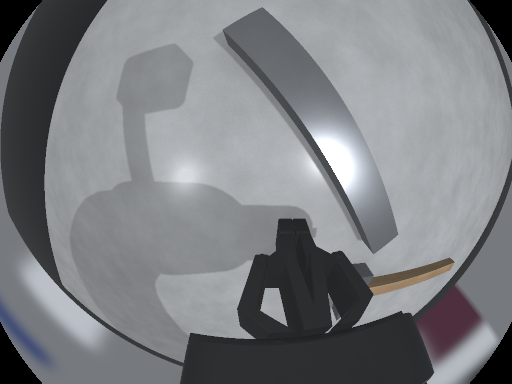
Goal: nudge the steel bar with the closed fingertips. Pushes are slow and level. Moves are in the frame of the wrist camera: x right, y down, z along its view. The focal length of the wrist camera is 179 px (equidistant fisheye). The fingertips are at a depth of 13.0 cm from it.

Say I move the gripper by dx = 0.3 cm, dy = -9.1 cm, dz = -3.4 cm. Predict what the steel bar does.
It slides, and turns clockwise by about 15° (seen from above).

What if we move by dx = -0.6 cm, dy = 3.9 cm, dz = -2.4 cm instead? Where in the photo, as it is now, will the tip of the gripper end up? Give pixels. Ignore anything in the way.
[285, 293]

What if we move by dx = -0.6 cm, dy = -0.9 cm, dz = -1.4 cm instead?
[284, 224]

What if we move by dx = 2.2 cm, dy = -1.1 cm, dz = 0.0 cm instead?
[317, 216]
